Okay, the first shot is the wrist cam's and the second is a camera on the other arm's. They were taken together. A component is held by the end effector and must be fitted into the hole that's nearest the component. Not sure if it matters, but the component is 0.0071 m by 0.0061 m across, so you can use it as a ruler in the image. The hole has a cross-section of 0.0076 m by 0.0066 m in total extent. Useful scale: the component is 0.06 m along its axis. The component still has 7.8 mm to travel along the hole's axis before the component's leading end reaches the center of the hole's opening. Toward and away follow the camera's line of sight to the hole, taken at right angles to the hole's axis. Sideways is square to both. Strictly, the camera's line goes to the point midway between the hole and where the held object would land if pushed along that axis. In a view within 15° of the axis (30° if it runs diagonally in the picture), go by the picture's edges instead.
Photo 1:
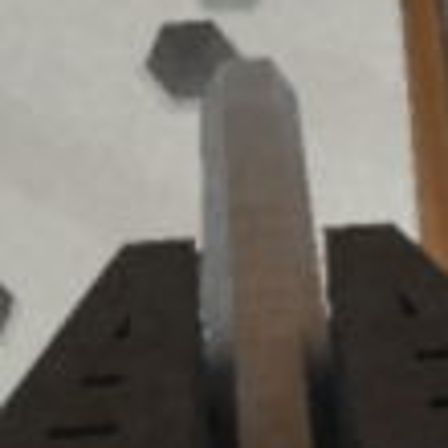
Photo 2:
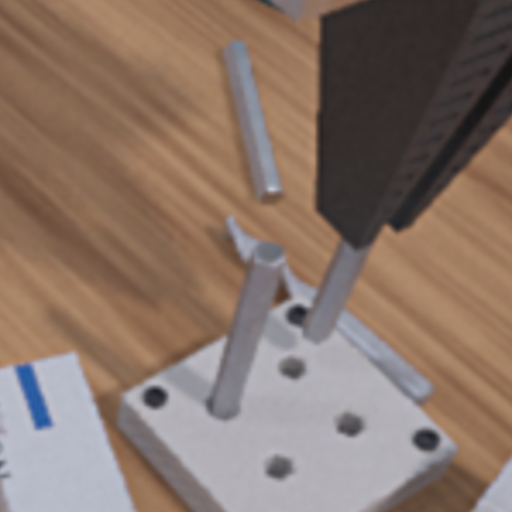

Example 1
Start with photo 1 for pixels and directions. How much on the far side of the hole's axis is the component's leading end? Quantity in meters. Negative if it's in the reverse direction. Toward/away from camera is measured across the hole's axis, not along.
-0.0017
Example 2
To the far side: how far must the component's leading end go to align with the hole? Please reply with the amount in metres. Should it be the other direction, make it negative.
0.0017
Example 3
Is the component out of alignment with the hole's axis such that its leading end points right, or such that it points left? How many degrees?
Left, 4.2°
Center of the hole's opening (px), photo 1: x=191, y=64
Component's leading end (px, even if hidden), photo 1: x=247, y=94
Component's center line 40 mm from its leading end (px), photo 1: x=272, y=409
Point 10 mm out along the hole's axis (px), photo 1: x=181, y=120
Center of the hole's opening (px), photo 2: x=292, y=365
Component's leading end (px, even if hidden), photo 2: x=314, y=334
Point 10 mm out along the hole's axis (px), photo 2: x=302, y=338
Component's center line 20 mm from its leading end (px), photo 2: x=342, y=273
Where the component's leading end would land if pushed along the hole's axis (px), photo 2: x=306, y=355
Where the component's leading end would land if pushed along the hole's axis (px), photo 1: x=252, y=51
